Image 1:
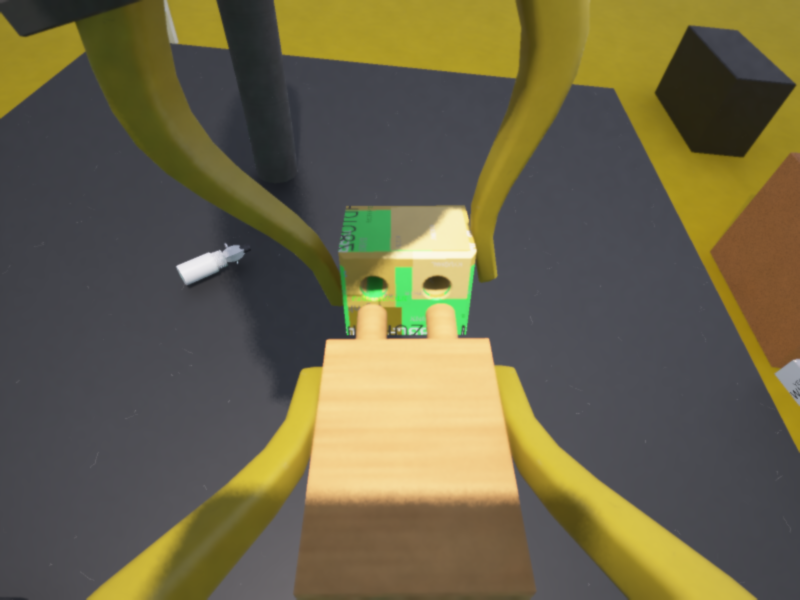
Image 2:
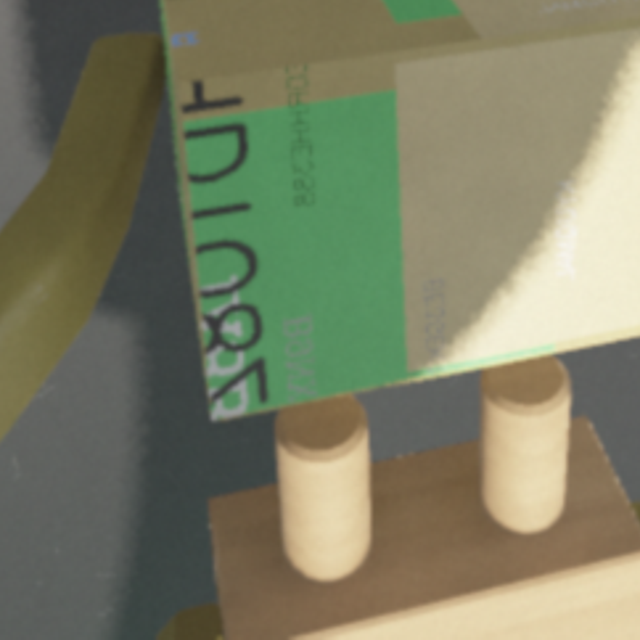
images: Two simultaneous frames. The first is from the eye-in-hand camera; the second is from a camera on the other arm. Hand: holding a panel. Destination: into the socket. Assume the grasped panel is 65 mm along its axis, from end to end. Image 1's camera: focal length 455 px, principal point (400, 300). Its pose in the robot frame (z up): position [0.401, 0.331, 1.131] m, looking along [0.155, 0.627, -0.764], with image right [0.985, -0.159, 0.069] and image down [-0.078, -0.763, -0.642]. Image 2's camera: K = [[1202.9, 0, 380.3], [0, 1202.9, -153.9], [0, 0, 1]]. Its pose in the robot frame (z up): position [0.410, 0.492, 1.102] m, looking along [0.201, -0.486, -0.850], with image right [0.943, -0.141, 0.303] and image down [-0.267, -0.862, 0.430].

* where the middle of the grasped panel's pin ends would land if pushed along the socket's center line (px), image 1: (405, 287)
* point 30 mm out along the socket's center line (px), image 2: (430, 579)
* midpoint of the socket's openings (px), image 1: (405, 288)
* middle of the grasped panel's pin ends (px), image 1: (406, 312)
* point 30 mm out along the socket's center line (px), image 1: (407, 368)
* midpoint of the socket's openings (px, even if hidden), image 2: (420, 288)

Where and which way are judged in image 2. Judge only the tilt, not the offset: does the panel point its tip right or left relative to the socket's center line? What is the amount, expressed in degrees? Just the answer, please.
right, 1°
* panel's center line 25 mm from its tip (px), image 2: (425, 600)
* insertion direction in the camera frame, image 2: [-0.04, -0.96, -0.28]

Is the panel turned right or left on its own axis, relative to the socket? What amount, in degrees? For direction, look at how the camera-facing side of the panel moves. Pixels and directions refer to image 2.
0°
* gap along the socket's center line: 1.1 cm

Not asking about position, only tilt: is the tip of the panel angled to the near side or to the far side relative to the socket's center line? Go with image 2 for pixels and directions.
near side
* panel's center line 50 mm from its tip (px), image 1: (411, 509)

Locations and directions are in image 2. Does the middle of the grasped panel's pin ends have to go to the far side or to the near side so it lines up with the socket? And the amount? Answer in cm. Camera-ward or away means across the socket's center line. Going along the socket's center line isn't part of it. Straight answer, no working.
0.0 cm

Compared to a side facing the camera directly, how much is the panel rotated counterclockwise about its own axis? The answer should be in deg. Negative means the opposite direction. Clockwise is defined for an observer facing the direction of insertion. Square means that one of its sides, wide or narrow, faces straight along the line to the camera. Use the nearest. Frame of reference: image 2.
-16
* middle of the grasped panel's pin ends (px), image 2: (425, 396)
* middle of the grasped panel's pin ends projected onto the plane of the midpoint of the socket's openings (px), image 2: (421, 288)

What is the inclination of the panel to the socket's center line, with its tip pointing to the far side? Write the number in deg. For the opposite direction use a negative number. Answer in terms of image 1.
-6

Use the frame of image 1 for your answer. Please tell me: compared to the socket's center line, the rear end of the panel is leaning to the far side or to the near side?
far side
